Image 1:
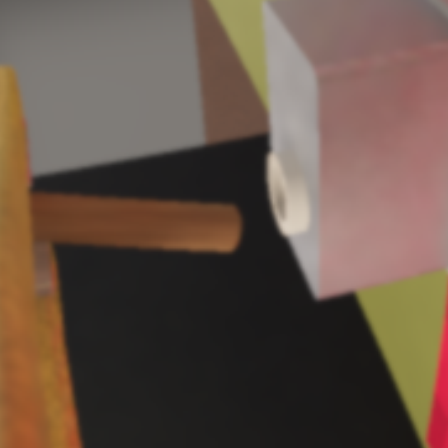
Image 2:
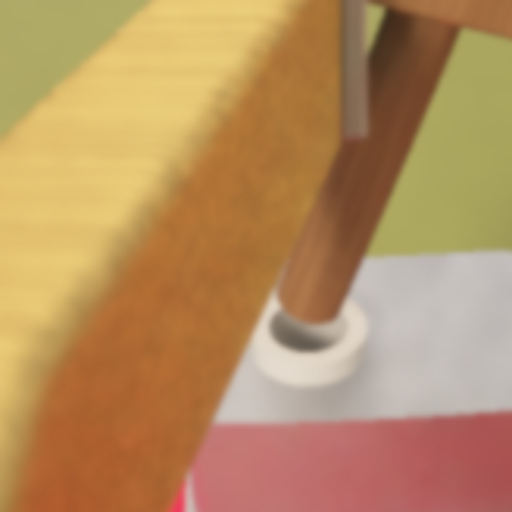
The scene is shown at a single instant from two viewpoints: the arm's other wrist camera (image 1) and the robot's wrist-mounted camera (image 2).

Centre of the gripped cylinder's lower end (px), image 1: (234, 228)
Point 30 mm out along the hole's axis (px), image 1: (101, 227)
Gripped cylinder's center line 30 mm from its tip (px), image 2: (398, 81)
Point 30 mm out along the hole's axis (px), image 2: (302, 111)
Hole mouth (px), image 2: (308, 326)
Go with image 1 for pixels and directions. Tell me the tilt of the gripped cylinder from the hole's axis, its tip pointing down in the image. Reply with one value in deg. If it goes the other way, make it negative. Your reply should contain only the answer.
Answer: 13
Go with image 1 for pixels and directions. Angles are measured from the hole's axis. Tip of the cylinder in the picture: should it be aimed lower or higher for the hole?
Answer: higher
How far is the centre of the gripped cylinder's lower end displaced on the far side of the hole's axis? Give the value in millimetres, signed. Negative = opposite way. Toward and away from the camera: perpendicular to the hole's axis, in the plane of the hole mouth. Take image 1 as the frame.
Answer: -5.1
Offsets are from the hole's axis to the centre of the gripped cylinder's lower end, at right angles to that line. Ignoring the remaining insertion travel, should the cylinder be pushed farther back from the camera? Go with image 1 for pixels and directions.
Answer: Yes.
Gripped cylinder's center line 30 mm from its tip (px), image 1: (48, 217)
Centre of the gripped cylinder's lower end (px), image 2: (307, 304)
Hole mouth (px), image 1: (278, 193)
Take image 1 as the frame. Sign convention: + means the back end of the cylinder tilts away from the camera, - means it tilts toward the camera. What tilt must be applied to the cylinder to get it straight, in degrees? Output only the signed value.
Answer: +12
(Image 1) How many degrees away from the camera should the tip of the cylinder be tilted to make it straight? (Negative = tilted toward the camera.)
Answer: -12°
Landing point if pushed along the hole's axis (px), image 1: (289, 217)
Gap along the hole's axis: 9.2 mm
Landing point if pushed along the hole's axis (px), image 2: (308, 363)
